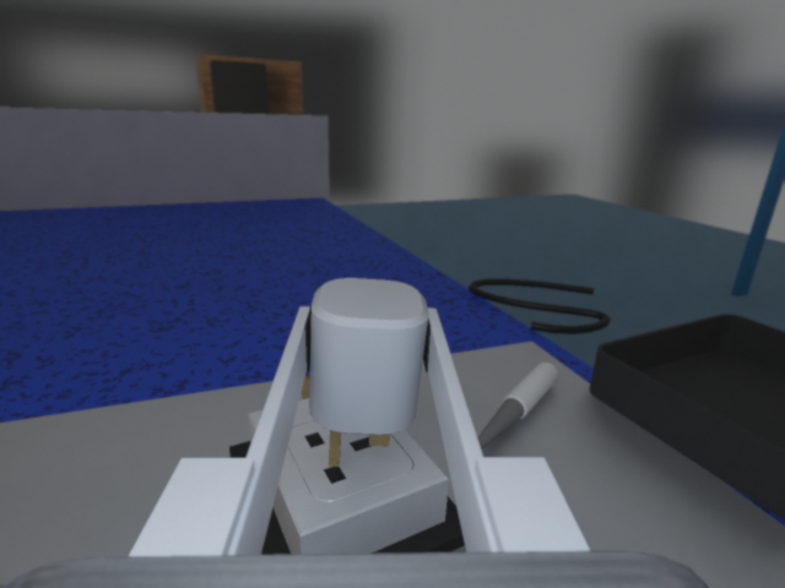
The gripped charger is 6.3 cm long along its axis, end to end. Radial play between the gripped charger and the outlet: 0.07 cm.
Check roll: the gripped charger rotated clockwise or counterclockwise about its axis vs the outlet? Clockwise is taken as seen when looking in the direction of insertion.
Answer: Clockwise

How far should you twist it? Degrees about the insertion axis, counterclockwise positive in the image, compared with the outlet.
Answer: +26.0

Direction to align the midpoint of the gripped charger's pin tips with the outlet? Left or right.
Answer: Left

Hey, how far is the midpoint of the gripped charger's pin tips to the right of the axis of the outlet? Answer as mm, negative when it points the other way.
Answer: 5.4

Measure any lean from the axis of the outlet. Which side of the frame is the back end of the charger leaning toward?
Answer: Right

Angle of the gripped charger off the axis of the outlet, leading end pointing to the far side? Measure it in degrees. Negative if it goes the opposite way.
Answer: 1.8
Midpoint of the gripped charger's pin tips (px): [360, 442]
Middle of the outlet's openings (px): [346, 448]
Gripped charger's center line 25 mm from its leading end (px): [364, 390]
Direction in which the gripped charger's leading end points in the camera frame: [-0.09, 0.92, 0.39]
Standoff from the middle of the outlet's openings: 3.1 mm
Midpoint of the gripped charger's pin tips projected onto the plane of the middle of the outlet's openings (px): [360, 449]
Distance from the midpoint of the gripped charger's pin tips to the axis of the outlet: 5.4 mm
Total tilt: 3.4 deg
